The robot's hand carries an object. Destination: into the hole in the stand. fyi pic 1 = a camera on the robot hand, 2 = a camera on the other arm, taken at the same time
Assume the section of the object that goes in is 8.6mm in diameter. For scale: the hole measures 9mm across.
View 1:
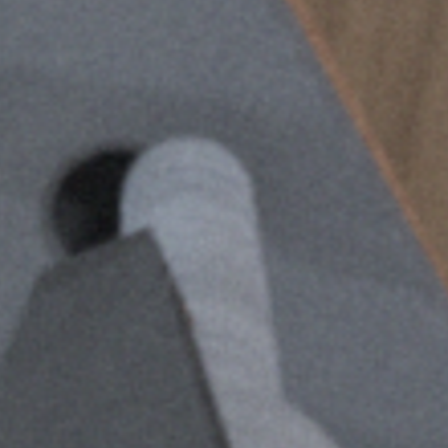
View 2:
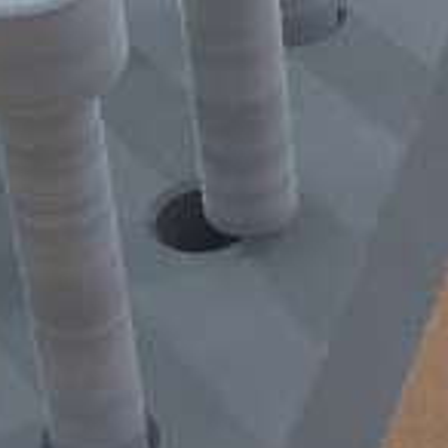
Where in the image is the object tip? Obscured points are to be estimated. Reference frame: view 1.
[187, 195]

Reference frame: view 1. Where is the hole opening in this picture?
[117, 217]

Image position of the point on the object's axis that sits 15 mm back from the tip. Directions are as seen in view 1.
[190, 257]

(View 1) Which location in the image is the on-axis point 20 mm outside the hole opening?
[111, 304]

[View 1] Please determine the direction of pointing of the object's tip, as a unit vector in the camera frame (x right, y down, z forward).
[0.00, -0.20, 0.98]

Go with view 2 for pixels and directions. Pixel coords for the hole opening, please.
[202, 215]

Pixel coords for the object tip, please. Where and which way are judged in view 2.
[251, 212]

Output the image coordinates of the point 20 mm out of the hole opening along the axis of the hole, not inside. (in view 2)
[182, 53]

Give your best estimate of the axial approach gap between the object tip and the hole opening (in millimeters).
1.8

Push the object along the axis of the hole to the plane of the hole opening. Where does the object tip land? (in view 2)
[252, 225]

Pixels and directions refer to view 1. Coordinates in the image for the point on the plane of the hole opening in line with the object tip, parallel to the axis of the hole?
[187, 189]

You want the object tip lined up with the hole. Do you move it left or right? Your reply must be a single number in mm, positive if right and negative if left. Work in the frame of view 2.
-4.5

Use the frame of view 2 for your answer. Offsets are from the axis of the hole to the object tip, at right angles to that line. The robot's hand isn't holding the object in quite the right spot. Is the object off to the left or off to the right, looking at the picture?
It's off to the right.
